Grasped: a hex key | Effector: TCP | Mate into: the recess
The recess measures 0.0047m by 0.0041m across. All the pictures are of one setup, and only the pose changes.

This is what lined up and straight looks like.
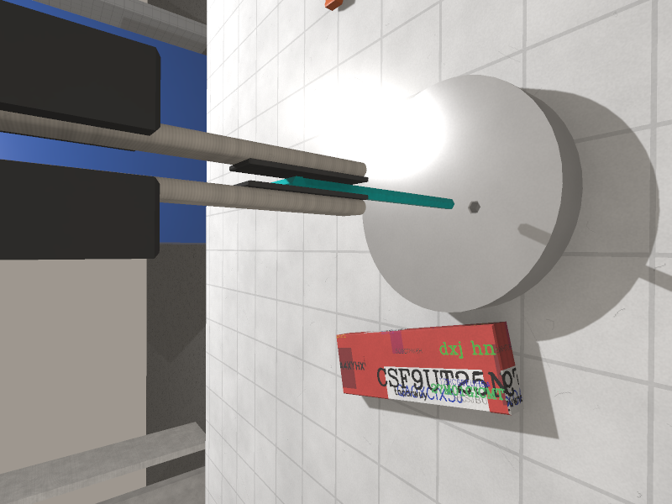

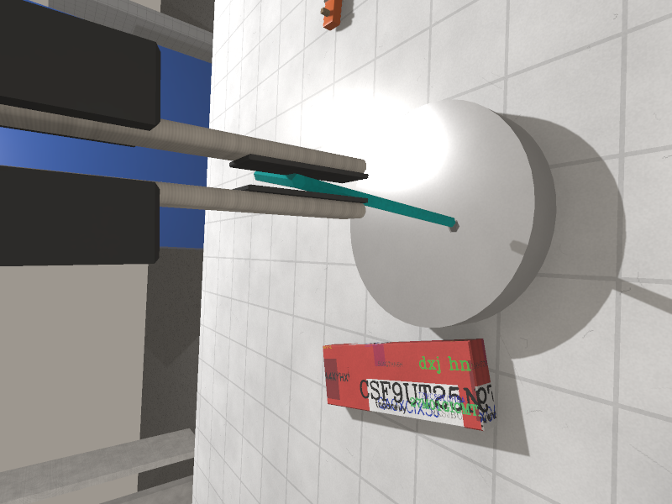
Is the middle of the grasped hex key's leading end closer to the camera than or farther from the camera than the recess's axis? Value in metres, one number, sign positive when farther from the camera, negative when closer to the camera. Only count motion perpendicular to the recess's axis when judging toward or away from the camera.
-0.0082

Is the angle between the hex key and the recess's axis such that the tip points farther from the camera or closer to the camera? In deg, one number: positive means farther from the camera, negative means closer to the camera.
-1

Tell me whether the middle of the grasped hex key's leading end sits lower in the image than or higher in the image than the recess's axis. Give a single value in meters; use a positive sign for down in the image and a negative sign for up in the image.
-0.0014

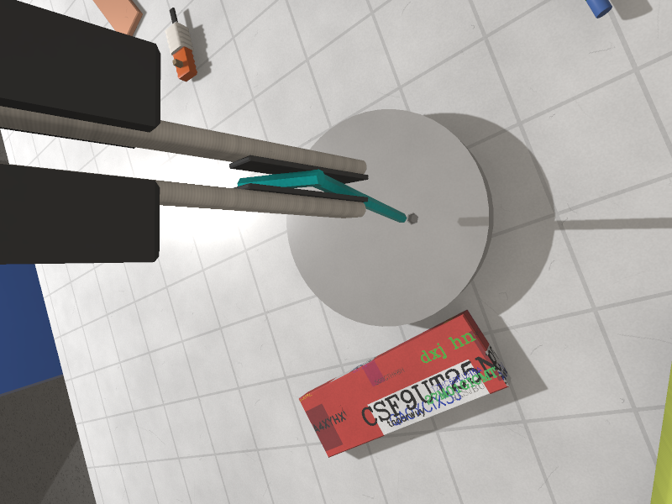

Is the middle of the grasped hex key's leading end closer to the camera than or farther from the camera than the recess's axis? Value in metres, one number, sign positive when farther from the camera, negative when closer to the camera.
-0.0003

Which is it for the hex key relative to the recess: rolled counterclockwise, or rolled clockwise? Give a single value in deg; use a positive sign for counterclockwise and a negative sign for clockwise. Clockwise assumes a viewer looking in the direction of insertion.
-19

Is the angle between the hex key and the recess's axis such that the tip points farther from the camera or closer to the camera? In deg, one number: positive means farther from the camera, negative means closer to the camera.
-1

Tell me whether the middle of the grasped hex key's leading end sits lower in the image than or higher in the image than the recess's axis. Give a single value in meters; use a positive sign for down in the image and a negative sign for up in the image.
-0.0001

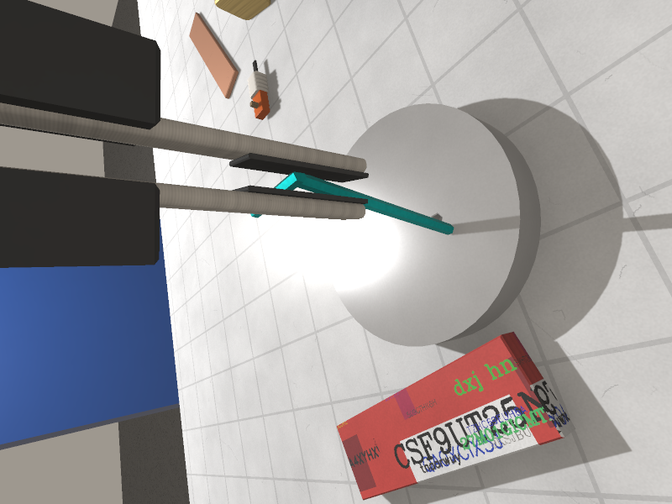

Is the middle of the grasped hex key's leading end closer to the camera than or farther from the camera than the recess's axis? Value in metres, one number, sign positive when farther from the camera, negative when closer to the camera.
-0.0064

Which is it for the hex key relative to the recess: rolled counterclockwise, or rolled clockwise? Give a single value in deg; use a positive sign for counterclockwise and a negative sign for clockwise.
-5

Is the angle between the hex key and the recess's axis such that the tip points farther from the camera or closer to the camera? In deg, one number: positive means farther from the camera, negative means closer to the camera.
-5

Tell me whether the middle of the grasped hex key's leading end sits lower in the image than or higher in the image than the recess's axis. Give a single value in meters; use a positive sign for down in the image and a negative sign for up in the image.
0.0028

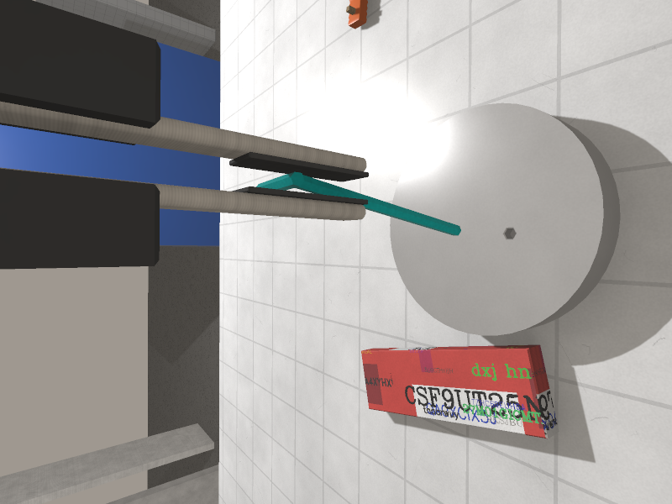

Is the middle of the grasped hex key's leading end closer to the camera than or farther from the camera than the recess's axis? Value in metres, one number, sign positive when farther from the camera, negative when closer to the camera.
0.0037

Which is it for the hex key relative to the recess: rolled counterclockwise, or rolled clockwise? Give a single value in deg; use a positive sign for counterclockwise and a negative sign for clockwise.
0

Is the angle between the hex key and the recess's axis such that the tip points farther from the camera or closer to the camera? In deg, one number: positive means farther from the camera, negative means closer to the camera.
-5

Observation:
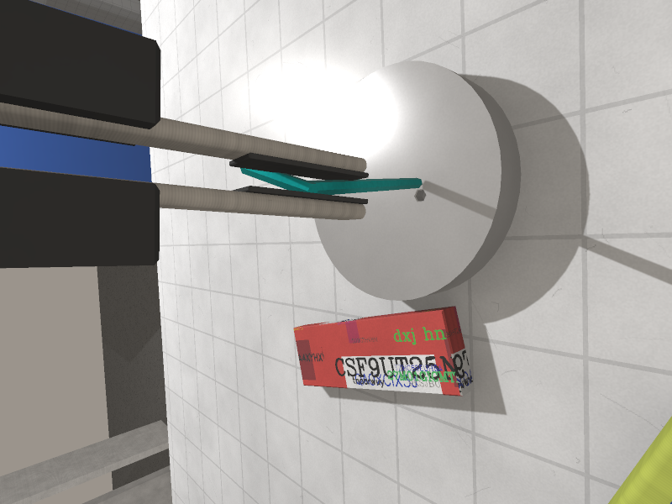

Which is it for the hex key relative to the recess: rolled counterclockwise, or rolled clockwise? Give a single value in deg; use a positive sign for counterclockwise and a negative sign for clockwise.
-20

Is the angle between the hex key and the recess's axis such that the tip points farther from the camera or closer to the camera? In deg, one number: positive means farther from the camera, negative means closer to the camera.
11

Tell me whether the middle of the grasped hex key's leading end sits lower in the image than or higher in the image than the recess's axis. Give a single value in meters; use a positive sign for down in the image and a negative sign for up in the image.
-0.0046
